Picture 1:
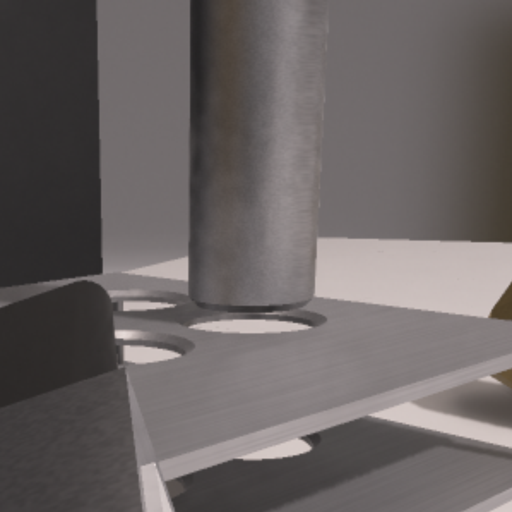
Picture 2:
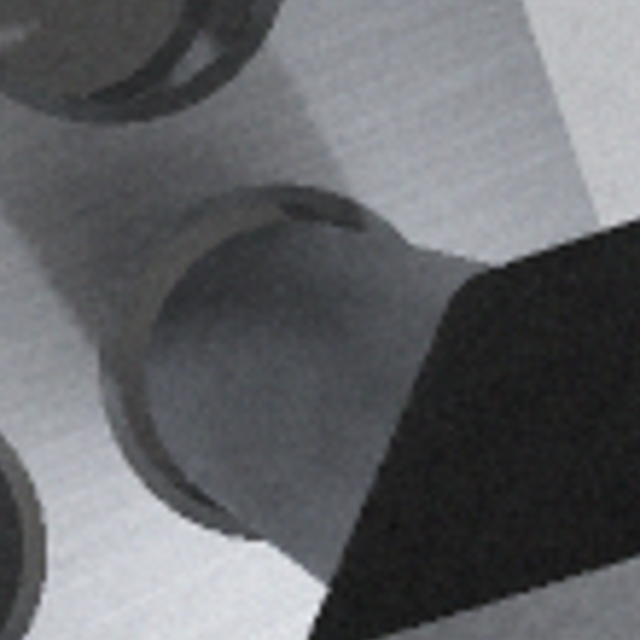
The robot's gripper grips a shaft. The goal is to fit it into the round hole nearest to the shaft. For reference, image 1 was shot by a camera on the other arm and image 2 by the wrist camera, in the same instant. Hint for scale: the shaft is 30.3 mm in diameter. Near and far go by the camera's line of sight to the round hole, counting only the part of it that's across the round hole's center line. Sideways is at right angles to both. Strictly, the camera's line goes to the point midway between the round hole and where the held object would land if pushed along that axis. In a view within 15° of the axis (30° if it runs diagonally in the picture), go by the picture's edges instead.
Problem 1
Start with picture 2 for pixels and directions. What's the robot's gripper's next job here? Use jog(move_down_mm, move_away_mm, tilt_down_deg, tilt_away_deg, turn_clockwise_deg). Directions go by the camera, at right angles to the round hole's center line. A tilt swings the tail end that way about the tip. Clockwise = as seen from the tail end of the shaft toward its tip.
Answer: jog(0.0, 0.0, 0, 0, 0)
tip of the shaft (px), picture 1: (250,303)
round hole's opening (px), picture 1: (250,318)
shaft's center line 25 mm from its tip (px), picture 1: (253,197)
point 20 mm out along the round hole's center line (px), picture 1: (252,234)
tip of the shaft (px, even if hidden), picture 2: (293,370)
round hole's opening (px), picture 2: (283,366)
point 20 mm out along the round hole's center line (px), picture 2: (341,393)
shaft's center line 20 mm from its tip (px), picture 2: (353,399)
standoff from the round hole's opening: 3.6 mm
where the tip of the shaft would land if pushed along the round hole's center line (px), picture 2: (283,366)
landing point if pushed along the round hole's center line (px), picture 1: (250,318)
